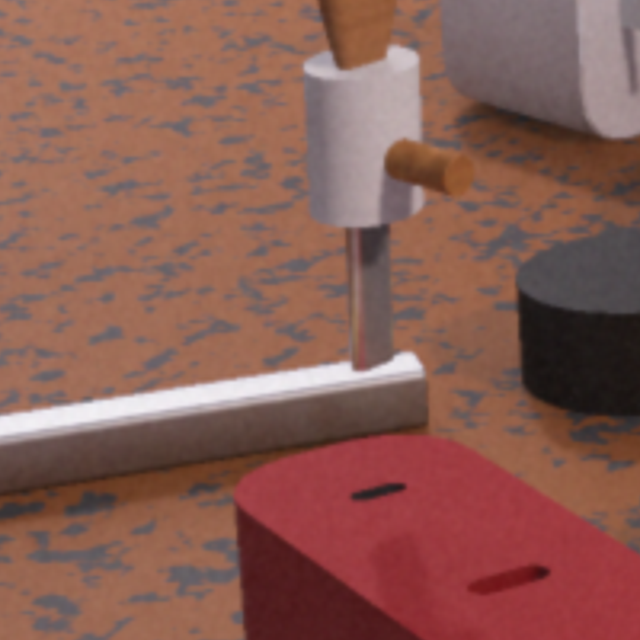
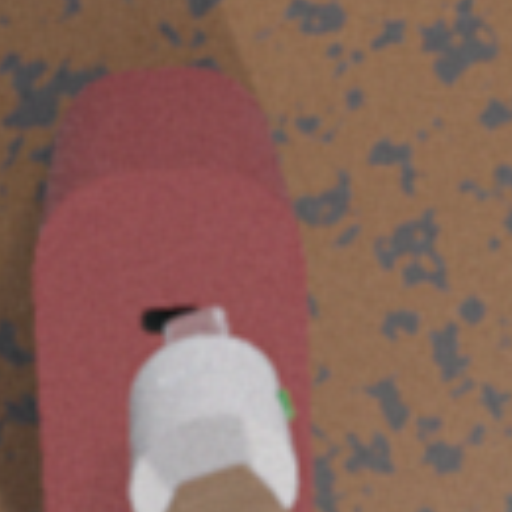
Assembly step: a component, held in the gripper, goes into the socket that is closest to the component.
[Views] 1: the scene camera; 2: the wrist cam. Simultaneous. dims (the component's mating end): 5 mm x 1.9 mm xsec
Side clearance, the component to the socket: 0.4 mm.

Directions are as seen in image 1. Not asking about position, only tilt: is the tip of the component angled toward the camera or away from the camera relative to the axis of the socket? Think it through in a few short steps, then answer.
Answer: Tip at (372, 364)
30 mm back along its center line: (361, 67)
If it were straight, that would be at (352, 65)
The difference has a component of 2.4 px toward the camera
At about 2.94 px/mm, that's 2.4 / 2.94 = 0.8 mm
Its back end leans asin(0.8 / 30) = 2° that way, so its tip points away from the camera
=> Away

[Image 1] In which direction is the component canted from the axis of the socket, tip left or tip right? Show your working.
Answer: Tip at (372, 364)
30 mm back along its center line: (361, 67)
If it were straight, that would be at (352, 65)
The difference has a component of 9.1 px right
At about 10.83 px/mm, that's 9.1 / 10.83 = 0.8 mm
Its back end leans asin(0.8 / 30) = 2° that way, so its tip points left
=> Left

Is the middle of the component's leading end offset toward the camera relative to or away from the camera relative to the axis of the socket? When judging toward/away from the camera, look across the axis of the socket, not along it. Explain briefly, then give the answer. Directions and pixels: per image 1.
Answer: Image 1: tip at (372, 364), socket at (378, 491)
Image 2: tip at (194, 324), socket at (171, 320)
Let g be the gap along the axis, d the offset away from image 1's camera, and s the offset to the right in image 1
s ≈ 0.3 mm
In image 1 it looks 12.1 mm out along the axis: 0.93 g + 0.38 d = 12.1
In image 2 it looks 0.4 mm out along the axis: 0.32 g - 0.86 d + 0.41 s = 0.4
Solving: g = 11.4 mm, d = 3.9 mm
=> Away

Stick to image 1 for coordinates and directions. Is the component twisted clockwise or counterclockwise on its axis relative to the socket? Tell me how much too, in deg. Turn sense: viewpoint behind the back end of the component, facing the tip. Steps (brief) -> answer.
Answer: Across its tip, its midline runs from (353, 372) to (391, 357)
Matched to the socket, that would run from (348, 370) to (396, 359)
So it's rolled about 17° counterclockwise
=> Counterclockwise, 17°

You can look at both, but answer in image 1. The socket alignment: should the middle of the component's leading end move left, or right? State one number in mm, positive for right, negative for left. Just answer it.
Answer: -0.3
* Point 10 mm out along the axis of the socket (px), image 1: (371, 393)
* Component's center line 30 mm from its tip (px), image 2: (214, 482)
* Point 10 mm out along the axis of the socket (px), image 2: (173, 358)
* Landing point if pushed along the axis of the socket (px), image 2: (191, 282)
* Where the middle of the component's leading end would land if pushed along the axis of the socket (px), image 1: (380, 476)
